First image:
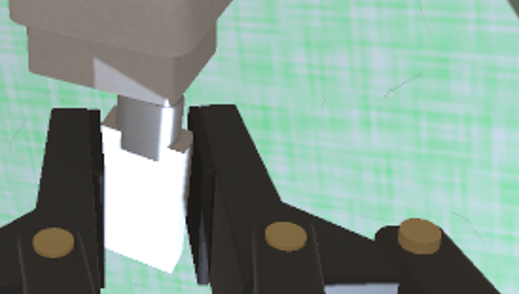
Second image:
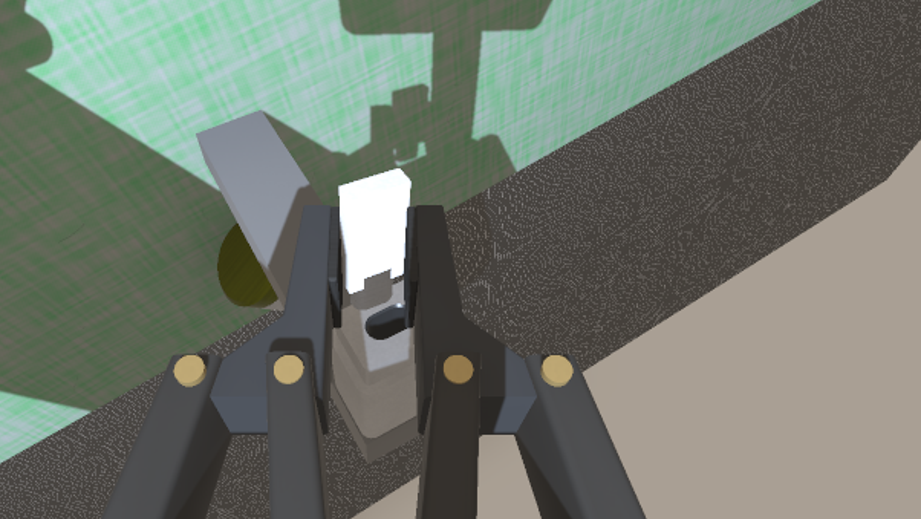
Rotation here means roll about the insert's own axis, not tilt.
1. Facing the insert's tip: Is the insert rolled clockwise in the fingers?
yes
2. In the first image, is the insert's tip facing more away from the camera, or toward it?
toward
